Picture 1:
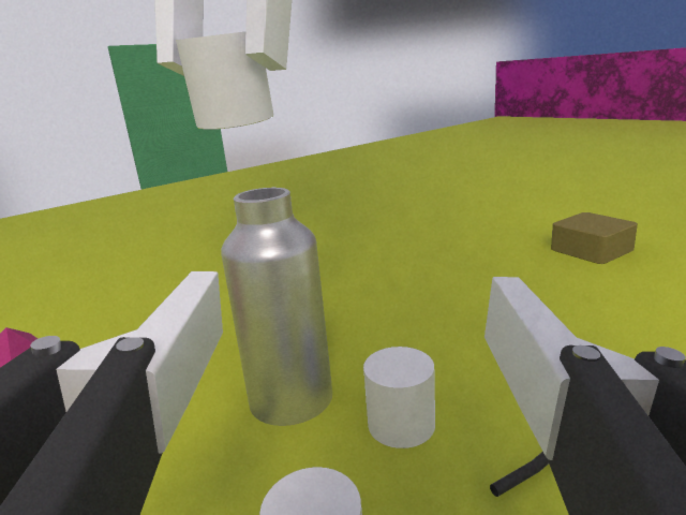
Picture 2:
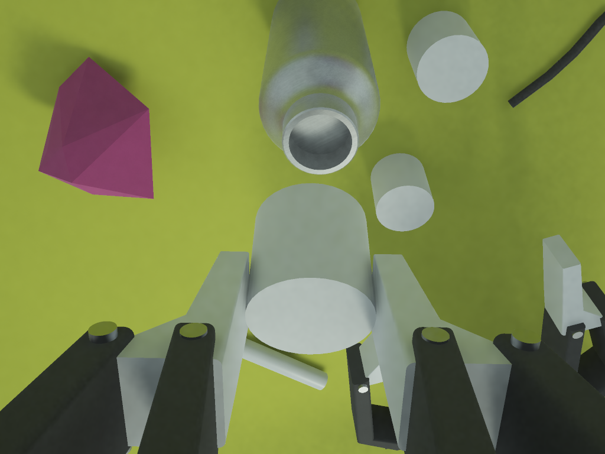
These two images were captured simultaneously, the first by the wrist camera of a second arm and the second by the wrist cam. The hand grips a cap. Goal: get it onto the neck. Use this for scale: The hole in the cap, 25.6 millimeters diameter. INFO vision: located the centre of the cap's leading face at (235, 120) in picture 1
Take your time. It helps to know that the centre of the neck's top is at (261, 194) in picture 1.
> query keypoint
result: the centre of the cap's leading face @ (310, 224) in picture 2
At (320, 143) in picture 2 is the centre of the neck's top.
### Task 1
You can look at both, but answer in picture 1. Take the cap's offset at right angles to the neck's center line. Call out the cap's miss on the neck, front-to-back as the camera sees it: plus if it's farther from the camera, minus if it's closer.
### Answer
-4.4 mm
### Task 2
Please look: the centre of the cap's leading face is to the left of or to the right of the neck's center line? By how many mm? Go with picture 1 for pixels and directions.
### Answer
left, 6.0 mm
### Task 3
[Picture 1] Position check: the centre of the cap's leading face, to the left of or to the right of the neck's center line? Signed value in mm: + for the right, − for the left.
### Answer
-6.0
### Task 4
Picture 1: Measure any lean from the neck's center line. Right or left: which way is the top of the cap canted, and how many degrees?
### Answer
Left, 3 degrees
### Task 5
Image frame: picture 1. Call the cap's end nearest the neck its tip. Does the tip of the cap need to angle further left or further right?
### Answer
Further left
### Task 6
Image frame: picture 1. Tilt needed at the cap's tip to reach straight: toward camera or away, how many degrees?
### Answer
Toward, 4°
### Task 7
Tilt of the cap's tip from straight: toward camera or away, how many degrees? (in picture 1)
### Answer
Away, 4°
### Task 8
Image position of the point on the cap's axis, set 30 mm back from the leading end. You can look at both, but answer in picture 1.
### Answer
(218, 37)
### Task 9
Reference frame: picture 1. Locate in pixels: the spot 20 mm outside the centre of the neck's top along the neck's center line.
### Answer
(254, 146)
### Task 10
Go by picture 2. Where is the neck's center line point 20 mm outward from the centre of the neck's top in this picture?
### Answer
(321, 180)
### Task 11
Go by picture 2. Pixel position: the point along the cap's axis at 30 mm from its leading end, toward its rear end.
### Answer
(310, 316)
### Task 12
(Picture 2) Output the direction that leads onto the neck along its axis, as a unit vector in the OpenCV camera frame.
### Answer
[0.01, -0.64, 0.77]
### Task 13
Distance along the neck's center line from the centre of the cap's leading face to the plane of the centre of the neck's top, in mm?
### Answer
31.4 mm
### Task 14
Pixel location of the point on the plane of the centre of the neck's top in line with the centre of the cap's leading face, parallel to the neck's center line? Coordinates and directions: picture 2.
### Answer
(310, 162)
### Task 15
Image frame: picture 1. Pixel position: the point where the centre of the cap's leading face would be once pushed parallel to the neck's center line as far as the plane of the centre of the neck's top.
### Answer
(247, 198)
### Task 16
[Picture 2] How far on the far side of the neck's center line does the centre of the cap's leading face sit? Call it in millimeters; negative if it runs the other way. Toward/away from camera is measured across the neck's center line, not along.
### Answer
6.7
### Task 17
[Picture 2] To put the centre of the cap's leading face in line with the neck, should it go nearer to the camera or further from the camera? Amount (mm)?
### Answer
nearer, 6.7 mm
